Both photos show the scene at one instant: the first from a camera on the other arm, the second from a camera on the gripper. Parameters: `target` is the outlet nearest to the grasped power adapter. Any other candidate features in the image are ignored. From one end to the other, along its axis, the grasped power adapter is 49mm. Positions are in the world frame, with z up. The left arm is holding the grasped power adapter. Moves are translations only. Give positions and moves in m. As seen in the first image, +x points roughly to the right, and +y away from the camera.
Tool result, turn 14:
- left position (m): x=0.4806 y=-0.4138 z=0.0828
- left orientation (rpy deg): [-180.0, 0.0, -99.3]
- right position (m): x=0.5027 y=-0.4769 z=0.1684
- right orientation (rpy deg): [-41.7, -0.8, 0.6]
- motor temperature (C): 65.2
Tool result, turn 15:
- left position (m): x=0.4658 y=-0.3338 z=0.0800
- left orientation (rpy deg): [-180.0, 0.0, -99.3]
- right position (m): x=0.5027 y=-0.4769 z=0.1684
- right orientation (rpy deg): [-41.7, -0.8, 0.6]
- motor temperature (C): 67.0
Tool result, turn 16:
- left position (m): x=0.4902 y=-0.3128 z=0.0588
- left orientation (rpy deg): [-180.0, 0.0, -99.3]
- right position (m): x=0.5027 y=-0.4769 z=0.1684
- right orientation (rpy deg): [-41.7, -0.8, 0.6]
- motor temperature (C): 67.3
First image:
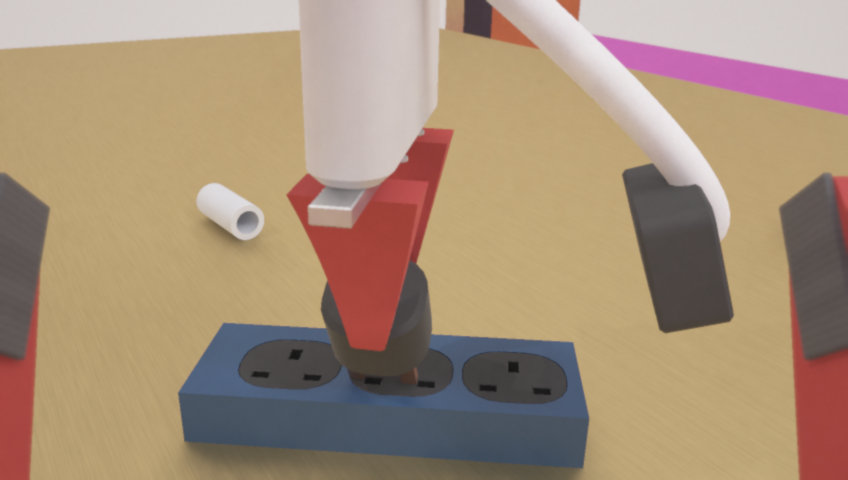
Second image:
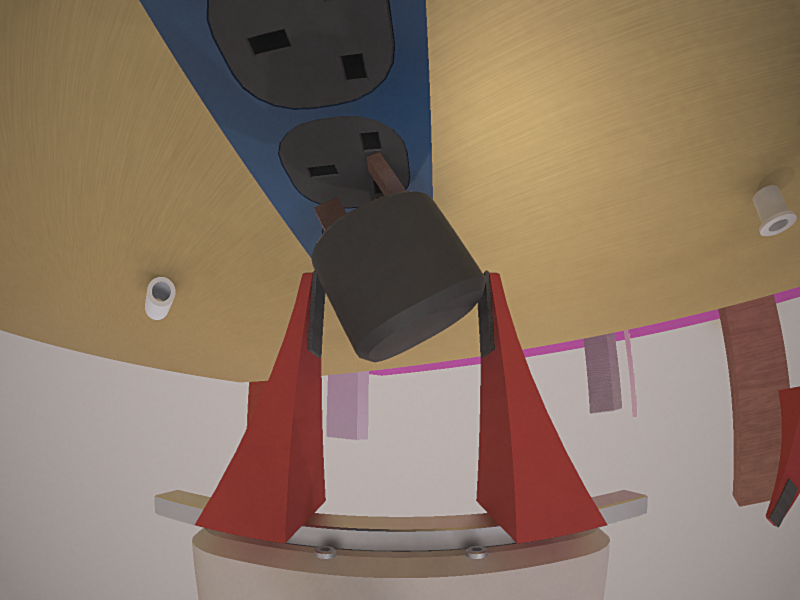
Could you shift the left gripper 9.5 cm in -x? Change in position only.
x=-0.0950 y=0.0000 z=0.0000

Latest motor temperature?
67.3 C

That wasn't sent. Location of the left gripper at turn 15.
x=0.4658 y=-0.3338 z=0.0800
